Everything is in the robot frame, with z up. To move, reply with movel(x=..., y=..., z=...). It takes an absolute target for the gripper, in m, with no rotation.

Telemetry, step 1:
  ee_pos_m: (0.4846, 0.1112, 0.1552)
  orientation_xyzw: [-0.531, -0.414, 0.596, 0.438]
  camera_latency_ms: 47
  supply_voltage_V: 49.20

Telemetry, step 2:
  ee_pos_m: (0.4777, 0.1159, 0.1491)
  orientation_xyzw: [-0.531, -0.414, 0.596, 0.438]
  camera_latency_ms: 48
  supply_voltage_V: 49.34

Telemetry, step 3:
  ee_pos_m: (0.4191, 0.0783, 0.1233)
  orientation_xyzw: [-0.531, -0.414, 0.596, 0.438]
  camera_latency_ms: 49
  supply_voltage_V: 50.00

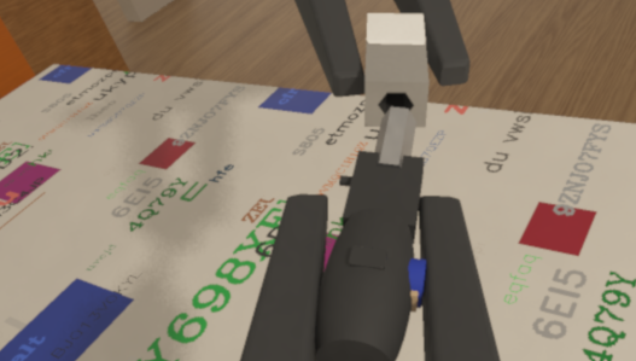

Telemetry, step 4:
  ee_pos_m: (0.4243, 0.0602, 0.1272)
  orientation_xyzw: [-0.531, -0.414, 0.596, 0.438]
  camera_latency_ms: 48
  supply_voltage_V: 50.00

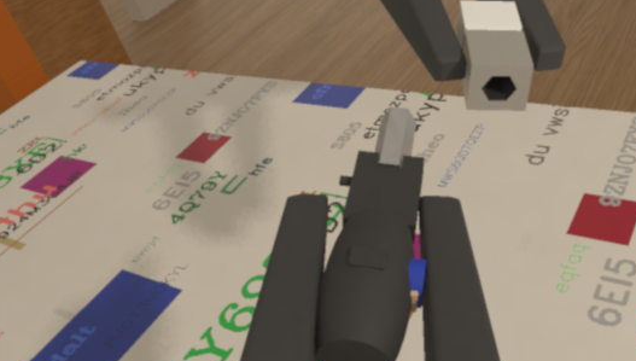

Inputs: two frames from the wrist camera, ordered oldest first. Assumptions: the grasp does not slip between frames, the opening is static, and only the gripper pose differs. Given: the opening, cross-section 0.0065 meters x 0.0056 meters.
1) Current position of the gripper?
(0.4243, 0.0602, 0.1272)
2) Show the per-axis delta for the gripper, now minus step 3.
(0.0052, -0.0181, 0.0039)
